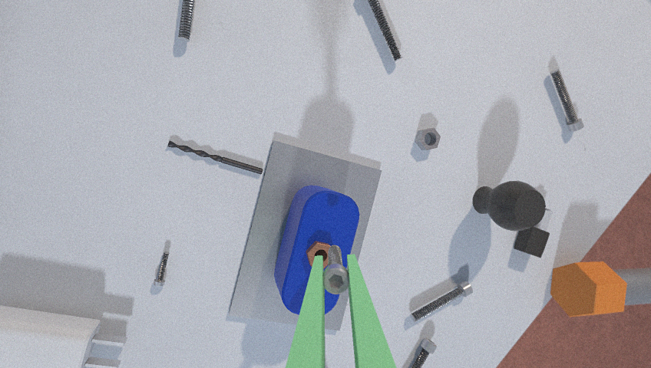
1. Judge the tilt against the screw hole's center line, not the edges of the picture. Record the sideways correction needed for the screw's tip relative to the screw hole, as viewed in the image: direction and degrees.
Left, 16°
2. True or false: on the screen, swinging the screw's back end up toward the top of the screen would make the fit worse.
True
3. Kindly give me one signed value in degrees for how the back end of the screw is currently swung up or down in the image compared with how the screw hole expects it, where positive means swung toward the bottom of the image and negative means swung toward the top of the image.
-2°
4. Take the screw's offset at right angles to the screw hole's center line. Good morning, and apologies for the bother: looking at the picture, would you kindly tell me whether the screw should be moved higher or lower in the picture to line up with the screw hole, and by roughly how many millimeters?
Lower, by 5.0 mm
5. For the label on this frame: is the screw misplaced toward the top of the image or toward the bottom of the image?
Top
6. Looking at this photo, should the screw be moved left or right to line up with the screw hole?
It should be moved left.
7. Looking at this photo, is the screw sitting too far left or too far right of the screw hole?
It's sitting too far right.
